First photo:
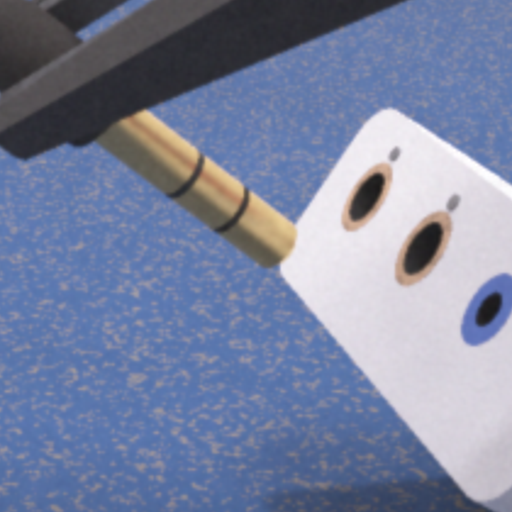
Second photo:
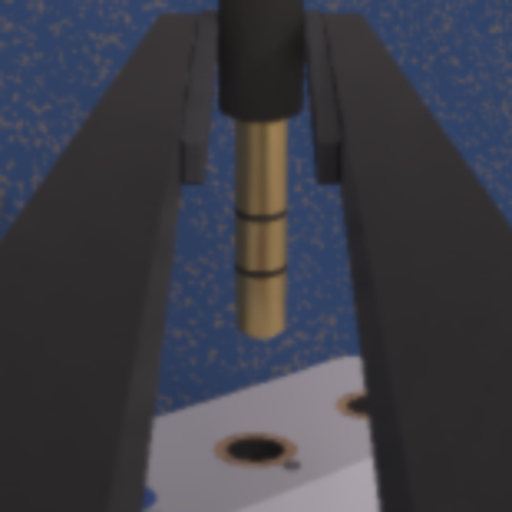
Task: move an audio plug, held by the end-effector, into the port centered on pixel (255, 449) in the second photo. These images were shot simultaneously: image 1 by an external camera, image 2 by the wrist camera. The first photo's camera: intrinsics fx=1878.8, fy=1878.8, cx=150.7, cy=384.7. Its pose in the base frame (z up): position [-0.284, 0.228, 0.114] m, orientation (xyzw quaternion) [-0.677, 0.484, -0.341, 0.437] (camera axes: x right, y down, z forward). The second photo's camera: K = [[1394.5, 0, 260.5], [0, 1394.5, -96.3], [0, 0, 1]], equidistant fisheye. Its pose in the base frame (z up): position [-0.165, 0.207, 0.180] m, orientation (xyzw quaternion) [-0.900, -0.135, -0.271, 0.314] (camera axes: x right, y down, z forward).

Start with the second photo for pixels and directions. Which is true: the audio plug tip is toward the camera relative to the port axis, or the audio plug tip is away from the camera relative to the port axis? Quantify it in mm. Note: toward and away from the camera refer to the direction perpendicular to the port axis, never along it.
away, 13.6 mm
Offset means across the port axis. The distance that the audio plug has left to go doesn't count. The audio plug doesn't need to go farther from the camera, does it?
No, it doesn't.
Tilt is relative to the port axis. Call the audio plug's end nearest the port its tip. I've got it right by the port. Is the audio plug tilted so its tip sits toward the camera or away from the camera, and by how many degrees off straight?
Tip away from the camera, 9°
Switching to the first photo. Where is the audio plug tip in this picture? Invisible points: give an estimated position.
(283, 249)
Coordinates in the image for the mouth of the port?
(423, 248)
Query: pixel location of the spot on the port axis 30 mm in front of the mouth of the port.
(216, 119)
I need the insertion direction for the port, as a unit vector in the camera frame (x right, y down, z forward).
[0.81, 0.44, 0.39]
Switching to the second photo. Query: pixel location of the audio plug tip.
(260, 330)
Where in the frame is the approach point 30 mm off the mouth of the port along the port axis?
(257, 209)
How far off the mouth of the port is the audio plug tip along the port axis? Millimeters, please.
10.3 mm
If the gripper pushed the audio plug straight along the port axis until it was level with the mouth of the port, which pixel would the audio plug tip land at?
(260, 405)
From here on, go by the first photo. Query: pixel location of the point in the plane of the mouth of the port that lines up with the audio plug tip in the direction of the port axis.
(349, 289)
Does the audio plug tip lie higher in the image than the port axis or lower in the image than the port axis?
lower
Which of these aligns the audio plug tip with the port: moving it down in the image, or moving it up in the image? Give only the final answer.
up
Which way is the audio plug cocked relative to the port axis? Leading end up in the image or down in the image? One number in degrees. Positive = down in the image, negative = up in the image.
+6
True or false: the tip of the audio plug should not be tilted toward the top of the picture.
False
